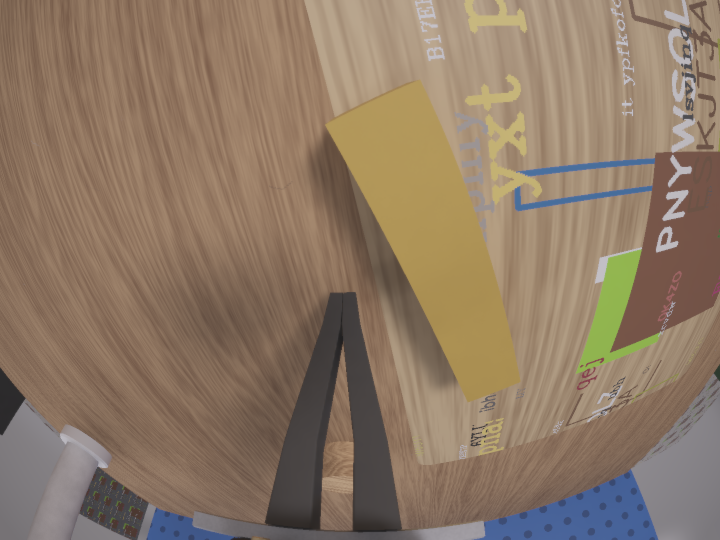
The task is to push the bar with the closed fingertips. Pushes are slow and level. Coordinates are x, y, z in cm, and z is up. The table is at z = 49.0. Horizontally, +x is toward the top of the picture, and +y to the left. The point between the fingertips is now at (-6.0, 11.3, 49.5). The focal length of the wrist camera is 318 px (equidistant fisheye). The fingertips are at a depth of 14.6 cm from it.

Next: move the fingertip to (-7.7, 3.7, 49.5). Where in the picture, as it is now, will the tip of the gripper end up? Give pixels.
(492, 327)

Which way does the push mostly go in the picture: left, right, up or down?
right

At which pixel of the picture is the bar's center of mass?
(450, 273)

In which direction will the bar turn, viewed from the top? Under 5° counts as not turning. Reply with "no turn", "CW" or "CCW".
CCW

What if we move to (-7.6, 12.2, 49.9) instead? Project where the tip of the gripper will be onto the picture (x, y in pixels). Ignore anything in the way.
(326, 335)

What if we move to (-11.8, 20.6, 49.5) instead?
(201, 372)

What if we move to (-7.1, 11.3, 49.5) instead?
(344, 321)

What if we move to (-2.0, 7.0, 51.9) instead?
(462, 252)
